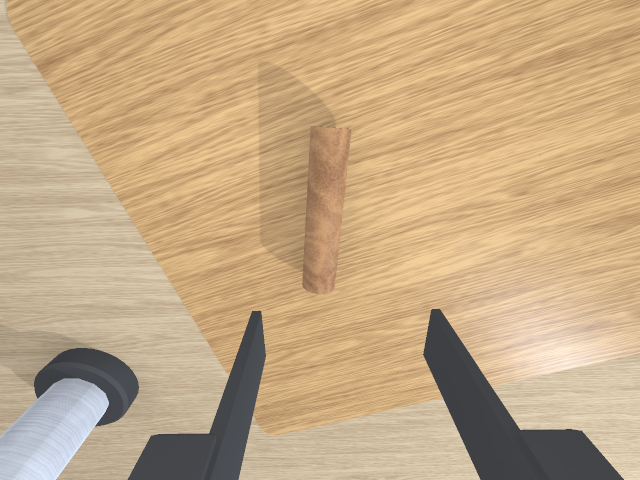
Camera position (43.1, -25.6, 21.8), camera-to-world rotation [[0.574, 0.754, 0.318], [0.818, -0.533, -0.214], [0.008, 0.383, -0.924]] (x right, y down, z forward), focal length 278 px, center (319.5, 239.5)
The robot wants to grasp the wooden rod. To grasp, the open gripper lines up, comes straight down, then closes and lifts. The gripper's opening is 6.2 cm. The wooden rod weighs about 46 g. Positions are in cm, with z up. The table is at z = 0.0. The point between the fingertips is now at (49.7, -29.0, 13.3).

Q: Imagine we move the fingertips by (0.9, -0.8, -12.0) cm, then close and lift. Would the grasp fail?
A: No

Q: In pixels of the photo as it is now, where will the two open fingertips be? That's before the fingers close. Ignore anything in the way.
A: (289, 240) and (367, 240)
